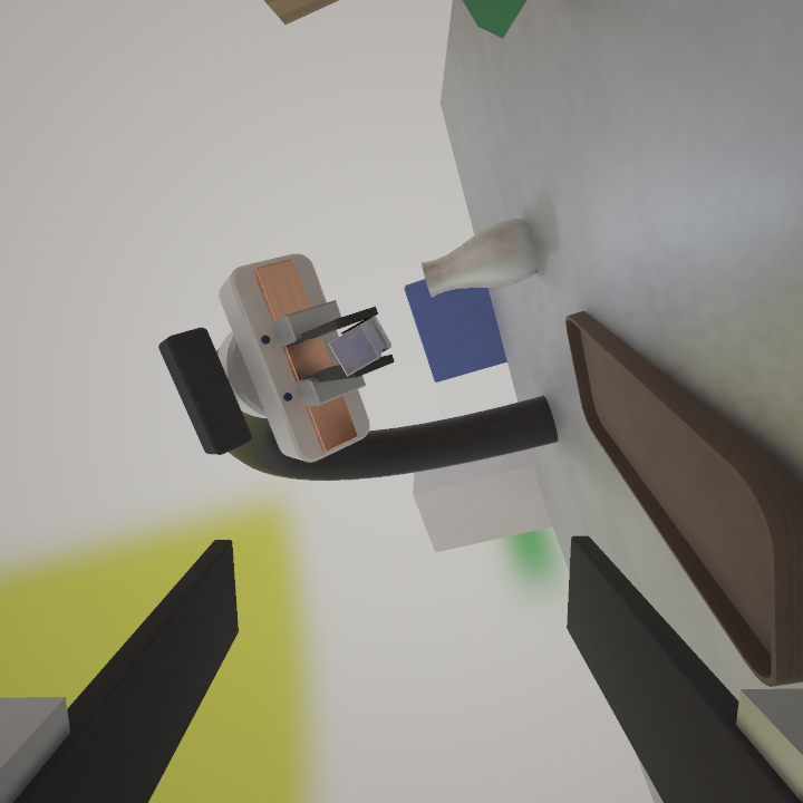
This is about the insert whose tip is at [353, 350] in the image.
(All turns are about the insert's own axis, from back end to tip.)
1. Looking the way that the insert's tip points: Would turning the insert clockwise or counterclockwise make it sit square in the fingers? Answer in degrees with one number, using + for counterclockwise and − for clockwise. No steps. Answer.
11

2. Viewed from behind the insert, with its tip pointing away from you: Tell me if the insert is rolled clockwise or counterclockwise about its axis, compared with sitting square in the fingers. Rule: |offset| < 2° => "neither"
clockwise

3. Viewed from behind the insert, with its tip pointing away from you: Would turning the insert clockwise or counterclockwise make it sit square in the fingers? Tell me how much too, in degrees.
11° counterclockwise

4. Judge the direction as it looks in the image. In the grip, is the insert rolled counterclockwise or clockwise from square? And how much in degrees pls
11° counterclockwise
